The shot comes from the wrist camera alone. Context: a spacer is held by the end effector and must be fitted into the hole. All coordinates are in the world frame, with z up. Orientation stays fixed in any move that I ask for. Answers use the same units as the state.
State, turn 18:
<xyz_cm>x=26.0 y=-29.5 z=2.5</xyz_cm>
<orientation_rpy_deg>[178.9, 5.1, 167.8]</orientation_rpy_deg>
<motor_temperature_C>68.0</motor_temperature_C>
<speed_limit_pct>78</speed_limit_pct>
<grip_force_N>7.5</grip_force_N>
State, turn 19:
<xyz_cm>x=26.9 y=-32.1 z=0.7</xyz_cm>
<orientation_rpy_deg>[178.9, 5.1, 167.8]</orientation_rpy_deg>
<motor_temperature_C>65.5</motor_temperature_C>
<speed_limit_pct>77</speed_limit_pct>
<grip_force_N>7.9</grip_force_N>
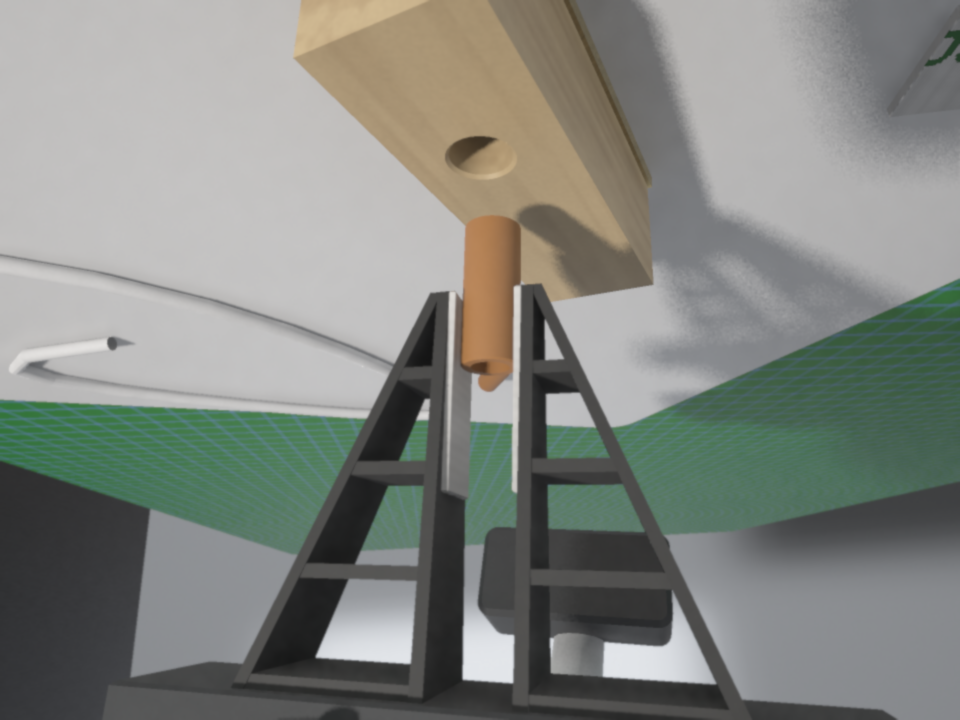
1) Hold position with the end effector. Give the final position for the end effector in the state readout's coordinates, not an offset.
x=26.9 y=-32.1 z=0.7
